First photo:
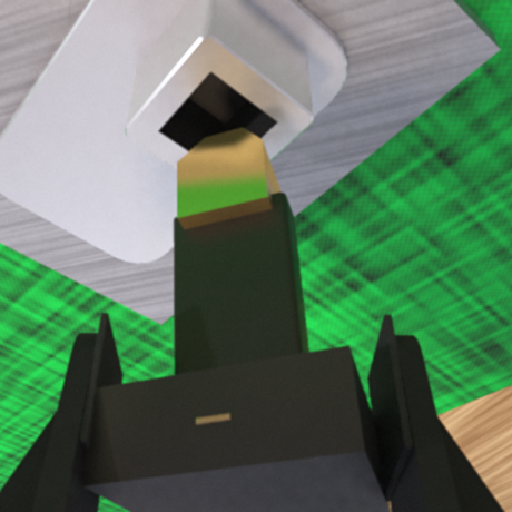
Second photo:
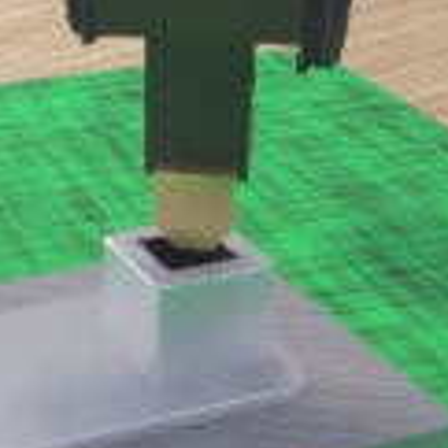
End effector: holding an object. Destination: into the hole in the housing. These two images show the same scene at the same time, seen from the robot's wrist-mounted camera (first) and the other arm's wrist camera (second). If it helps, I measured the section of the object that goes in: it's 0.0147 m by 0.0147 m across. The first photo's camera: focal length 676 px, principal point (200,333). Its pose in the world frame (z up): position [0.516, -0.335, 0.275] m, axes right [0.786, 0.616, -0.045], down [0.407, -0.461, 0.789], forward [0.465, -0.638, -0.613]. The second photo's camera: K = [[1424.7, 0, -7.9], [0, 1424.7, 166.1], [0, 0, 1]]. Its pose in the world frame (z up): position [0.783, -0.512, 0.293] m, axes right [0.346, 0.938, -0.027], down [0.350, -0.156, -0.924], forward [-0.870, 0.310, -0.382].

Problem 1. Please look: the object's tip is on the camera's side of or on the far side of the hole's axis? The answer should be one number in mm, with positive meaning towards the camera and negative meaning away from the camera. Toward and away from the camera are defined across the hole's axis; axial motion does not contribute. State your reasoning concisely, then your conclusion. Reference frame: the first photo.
The first photo: tip at (229,145), hole at (217,126)
The second photo: tip at (195,238), hole at (187,249)
Let g be the gap along the axis, d the offset away from the first photo's camera, and s the offset to the right in the first photo
s ≈ 2.4 mm
In the first photo it looks 3.2 mm out along the axis: 0.58 g + 0.82 d - 0.01 s = 3.2
In the second photo it looks 2.1 mm out along the axis: 0.9 g - 0.4 d - 0.18 s = 2.1
Solving: g = 3.5 mm, d = 1.5 mm
=> -1.5

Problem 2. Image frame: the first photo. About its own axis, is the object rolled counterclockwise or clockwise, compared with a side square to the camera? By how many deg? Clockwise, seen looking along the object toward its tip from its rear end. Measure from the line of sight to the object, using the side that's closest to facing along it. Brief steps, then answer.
Across its tip, its midline runs from (211,150) to (248,141)
Square to the camera, that would run from (210,147) to (249,144)
So it's rolled about 14° counterclockwise
=> 14 degrees counterclockwise

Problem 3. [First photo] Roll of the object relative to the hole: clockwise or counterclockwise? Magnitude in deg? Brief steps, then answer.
Across its tip, its midline runs from (211,150) to (248,141)
Matched to the hole, that would run from (217,156) to (242,134)
So it's rolled about 33° clockwise
=> 33 degrees clockwise

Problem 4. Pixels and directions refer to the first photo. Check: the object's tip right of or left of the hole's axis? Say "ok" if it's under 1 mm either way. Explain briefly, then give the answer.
Tip at (229,145), hole at (217,126)
Gap along the axis ≈ 3.4 mm
Pushed straight in, it lands at (230,134)
Its miss has a component of 13.1 px right
Scale that way ≈ 5.54 px/mm
Offset = 13.1 / 5.54 = 2.4 mm
=> Right

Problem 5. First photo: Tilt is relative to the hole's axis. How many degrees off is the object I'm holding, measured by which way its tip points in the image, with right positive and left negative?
-4°

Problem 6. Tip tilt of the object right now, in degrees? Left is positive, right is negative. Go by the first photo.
+4°

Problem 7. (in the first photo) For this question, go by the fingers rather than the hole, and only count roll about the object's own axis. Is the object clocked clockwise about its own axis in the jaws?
No

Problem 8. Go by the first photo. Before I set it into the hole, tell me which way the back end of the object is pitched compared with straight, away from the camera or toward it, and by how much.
Away from the camera by 9°

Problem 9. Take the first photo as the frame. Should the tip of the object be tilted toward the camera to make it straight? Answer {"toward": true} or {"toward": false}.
{"toward": false}
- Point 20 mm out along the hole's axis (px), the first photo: (213,201)
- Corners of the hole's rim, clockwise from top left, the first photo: (210,71), (278,122), (223,175), (157,131)
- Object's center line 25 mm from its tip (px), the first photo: (236,262)
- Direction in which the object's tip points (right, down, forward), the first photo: [-0.02, -0.88, 0.47]
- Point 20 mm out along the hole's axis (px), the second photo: (189,153)
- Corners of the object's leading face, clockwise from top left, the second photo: (179,226), (215,229), (212,250), (175,247)
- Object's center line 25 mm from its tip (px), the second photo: (198,127)
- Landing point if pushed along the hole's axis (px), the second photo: (195,254)

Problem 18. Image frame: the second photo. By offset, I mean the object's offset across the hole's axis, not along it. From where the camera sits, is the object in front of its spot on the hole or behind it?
in front

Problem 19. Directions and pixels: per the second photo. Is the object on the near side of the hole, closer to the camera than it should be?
Yes

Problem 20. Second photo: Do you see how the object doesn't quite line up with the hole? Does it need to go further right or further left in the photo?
It needs to go further left.

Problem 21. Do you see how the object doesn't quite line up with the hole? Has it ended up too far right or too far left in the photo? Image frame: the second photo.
It's ended up too far right.
